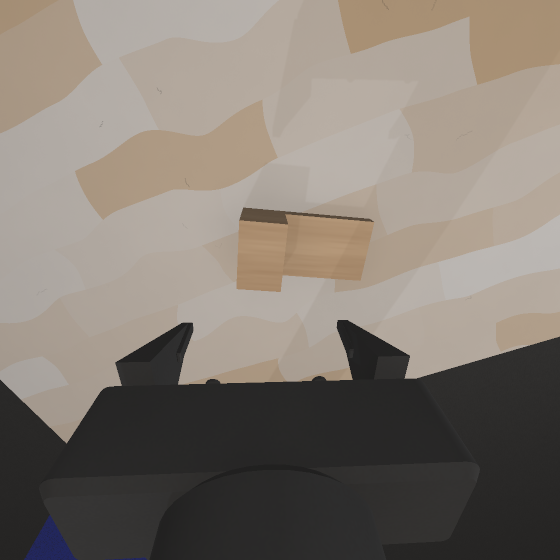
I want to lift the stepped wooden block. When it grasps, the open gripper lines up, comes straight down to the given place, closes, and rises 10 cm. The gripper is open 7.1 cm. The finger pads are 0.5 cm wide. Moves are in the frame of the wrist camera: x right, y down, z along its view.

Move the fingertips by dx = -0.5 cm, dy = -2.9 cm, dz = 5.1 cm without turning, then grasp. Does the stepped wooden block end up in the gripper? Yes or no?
No

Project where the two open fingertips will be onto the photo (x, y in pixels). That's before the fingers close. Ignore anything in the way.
(208, 270) and (315, 269)
